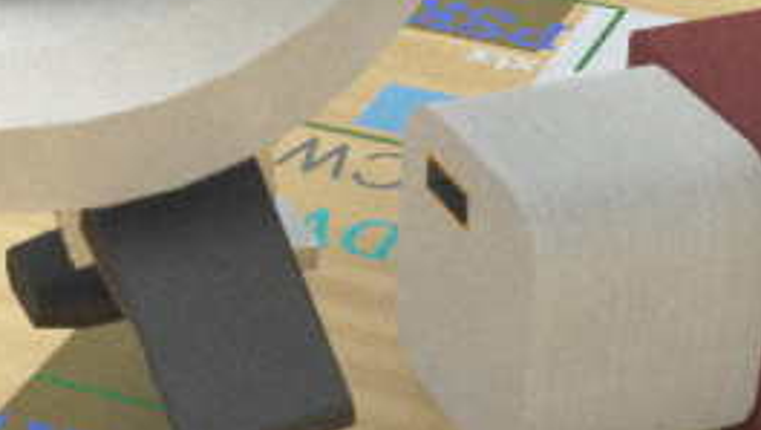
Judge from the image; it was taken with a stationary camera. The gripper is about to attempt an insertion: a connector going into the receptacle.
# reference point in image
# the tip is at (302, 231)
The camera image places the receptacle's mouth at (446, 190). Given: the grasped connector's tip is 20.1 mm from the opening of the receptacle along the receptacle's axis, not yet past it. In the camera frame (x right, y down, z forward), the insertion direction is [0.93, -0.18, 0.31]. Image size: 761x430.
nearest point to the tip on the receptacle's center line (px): (308, 216)
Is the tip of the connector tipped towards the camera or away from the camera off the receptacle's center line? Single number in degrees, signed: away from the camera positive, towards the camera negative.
1
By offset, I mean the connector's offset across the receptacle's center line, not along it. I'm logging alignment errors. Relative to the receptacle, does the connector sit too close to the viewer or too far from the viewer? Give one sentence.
It sits too far from the viewer.
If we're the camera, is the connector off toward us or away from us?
away from us
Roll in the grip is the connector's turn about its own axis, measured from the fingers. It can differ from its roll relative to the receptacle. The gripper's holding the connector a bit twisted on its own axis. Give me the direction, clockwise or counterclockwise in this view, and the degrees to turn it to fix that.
Clockwise, 25°
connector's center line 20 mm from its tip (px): (162, 259)
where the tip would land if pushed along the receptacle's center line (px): (439, 206)
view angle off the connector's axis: 69 degrees
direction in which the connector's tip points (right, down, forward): [0.93, -0.19, 0.33]
